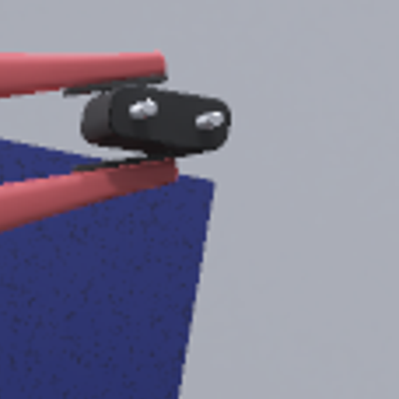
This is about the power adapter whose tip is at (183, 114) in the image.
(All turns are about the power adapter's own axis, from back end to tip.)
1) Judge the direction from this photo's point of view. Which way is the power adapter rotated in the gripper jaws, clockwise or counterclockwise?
clockwise
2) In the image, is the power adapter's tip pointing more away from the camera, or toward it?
toward
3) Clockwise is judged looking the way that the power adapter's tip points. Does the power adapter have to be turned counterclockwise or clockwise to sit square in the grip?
clockwise
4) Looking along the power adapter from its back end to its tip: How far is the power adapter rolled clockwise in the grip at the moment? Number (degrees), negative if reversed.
-17
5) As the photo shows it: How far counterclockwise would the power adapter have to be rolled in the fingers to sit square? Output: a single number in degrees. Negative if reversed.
17
